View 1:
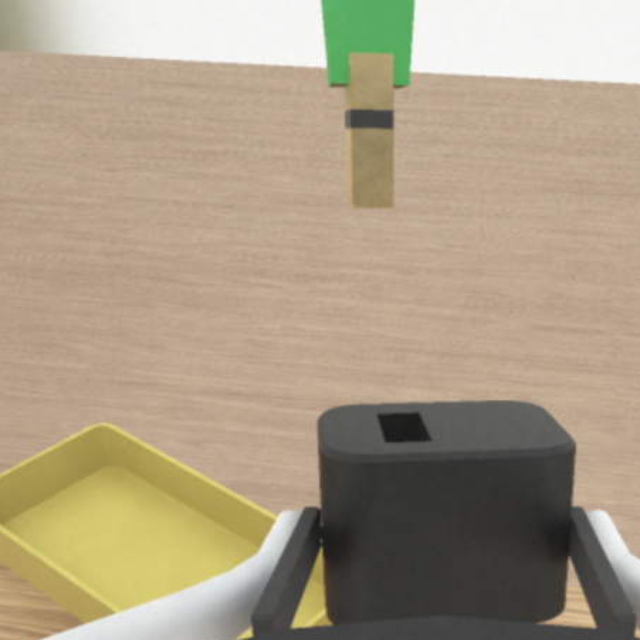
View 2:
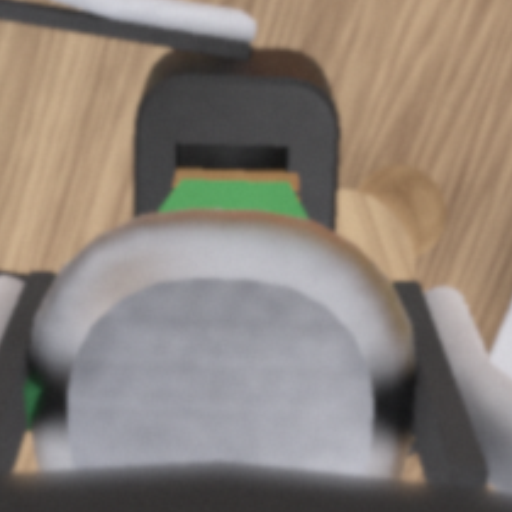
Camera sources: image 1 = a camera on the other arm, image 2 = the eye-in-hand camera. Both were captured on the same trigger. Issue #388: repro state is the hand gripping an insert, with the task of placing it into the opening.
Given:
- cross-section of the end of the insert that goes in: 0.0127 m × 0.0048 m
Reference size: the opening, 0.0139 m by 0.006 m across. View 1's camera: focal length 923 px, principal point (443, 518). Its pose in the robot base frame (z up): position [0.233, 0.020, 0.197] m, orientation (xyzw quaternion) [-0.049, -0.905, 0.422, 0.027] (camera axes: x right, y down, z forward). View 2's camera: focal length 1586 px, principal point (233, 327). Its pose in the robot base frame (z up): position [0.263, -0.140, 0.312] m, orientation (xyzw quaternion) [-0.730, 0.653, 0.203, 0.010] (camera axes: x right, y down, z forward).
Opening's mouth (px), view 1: (403, 426)
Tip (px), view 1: (369, 203)
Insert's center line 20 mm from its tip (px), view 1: (366, 18)
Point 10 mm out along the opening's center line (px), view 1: (402, 352)
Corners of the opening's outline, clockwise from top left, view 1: (376, 413), (419, 412), (432, 441), (385, 443)
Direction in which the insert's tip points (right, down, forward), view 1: [-0.02, 0.92, 0.39]
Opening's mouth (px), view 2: (231, 168)
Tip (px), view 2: (236, 192)
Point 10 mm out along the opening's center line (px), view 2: (231, 187)
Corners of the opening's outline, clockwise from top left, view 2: (175, 143), (289, 146), (287, 193), (174, 190)
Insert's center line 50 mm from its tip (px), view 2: (225, 350)
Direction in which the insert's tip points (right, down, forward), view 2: [0.02, -0.32, 0.95]
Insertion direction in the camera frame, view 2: [0.00, -0.32, 0.95]
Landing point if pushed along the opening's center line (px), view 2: (236, 137)
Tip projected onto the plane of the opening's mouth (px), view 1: (373, 426)
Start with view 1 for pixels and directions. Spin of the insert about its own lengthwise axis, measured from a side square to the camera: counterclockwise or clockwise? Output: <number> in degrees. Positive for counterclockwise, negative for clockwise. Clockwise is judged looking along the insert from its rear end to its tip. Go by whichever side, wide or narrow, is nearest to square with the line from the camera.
+4
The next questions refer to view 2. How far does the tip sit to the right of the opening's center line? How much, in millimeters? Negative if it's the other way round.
+1
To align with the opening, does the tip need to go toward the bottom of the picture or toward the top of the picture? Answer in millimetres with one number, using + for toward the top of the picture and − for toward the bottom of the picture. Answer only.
-4
